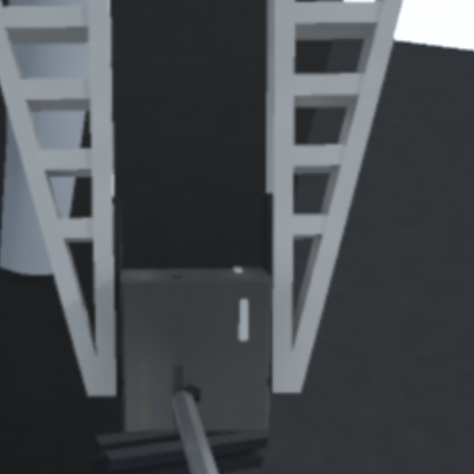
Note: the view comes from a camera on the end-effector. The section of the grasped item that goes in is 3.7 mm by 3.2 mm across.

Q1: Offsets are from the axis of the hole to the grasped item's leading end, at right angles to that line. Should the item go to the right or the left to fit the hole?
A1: It should go to the right.

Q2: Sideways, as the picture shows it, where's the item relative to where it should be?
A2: Too far left

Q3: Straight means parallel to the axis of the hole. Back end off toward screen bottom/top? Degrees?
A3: Toward screen bottom, 2°

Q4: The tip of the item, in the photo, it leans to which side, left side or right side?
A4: left

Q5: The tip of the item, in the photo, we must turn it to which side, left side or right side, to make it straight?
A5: right
